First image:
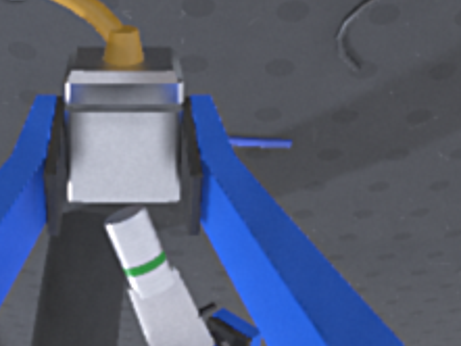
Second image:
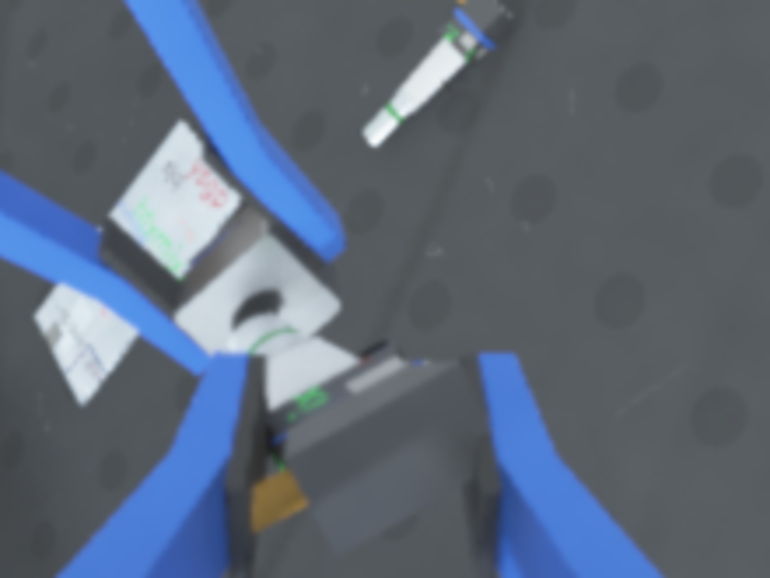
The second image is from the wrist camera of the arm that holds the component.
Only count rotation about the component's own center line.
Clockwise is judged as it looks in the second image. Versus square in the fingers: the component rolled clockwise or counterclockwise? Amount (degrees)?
Counterclockwise, 26°
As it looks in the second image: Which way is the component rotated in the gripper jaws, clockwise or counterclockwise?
Counterclockwise
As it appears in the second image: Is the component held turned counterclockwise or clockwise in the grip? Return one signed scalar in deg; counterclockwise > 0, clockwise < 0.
26
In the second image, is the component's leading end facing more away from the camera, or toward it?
Away
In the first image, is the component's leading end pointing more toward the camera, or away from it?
Toward
